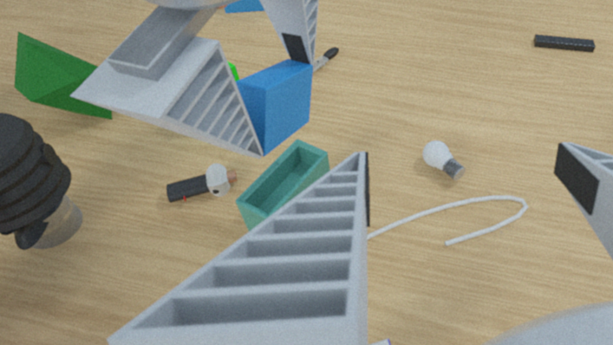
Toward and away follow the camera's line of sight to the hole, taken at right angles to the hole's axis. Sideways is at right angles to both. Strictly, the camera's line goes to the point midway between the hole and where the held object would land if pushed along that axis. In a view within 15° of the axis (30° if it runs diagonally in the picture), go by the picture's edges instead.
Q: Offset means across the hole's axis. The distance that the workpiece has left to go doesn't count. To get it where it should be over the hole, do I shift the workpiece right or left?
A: left
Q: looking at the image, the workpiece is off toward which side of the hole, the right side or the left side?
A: the right side
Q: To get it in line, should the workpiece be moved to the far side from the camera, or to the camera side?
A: To the camera side, 1.9 mm.
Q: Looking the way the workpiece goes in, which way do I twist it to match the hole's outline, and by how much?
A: Clockwise, 11°
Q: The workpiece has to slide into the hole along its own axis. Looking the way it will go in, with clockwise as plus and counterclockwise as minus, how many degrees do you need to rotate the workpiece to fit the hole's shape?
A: +11°
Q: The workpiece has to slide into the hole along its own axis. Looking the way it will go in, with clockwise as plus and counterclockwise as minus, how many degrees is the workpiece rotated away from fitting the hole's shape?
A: -11°
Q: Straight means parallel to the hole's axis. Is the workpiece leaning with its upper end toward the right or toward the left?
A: Its upper end is leaning toward the right.
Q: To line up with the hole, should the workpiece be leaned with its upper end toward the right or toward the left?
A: Its upper end should be leaned toward the left.
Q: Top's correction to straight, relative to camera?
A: 15° toward the camera.
